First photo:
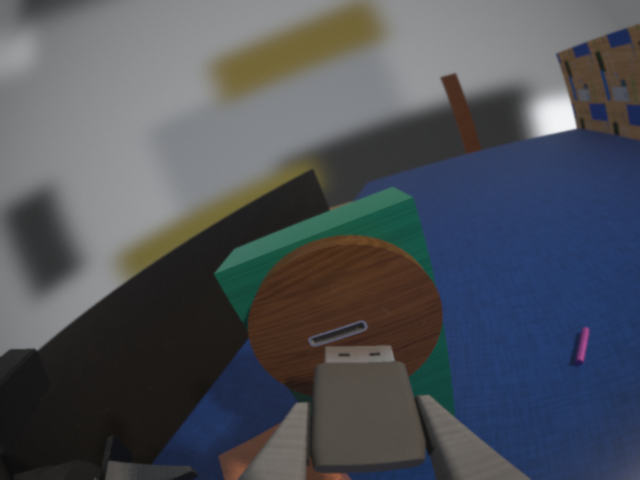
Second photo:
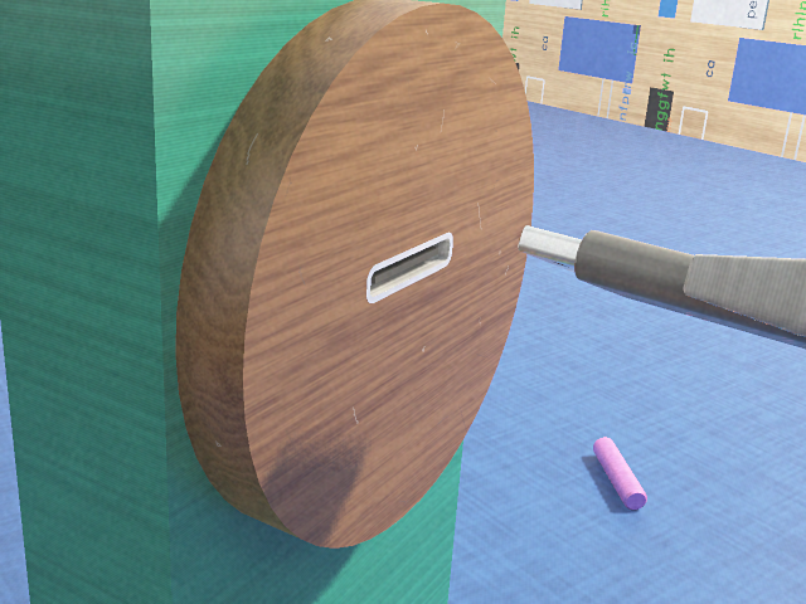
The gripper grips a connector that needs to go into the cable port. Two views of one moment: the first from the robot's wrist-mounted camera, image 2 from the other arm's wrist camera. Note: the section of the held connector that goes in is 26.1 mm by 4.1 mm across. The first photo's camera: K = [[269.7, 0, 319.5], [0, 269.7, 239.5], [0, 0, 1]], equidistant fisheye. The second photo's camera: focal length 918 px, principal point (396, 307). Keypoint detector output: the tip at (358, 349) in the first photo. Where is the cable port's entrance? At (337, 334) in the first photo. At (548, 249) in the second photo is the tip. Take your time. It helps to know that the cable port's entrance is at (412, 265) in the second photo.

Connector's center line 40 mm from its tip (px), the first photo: (368, 441)
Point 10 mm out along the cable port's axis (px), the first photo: (338, 348)
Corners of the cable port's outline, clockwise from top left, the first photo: (309, 338), (363, 321), (365, 328), (313, 345)
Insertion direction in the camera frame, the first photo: [0.00, -0.32, 0.95]
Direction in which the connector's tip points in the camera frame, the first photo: [0.03, -0.36, 0.93]
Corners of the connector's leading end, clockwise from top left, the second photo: (523, 224), (577, 249), (570, 271), (515, 249)
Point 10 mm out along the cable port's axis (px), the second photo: (464, 278)
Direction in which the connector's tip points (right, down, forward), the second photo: [-0.82, -0.28, 0.50]
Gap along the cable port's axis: 20.5 mm
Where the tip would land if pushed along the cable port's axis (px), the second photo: (441, 225)
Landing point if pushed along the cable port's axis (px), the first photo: (352, 319)
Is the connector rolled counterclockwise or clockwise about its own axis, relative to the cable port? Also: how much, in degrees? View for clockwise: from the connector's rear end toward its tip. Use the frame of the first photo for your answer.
Clockwise, 21.9 degrees
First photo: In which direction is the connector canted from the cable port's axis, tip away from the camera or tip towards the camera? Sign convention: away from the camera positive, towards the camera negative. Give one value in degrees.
-2.2
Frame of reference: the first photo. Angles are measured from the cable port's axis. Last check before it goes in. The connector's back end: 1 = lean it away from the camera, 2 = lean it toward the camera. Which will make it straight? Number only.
2
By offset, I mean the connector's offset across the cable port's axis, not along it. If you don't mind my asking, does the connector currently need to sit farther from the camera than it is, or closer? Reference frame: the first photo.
farther
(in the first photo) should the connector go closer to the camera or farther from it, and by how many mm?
farther from the camera, 7.1 mm
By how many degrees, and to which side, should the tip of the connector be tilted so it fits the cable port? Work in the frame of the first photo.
2.1° to the left
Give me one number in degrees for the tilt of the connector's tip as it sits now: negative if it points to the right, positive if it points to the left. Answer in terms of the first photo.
-2.1°
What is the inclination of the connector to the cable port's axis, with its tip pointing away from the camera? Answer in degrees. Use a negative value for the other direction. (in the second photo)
1.8
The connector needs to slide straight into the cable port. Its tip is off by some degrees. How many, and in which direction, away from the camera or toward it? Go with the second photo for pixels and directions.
1.8 degrees, away from the camera.
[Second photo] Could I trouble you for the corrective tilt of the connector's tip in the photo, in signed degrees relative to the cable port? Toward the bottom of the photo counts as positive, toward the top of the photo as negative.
+2.4°
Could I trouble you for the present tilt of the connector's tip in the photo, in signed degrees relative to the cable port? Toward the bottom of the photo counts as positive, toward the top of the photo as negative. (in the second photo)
-2.4°
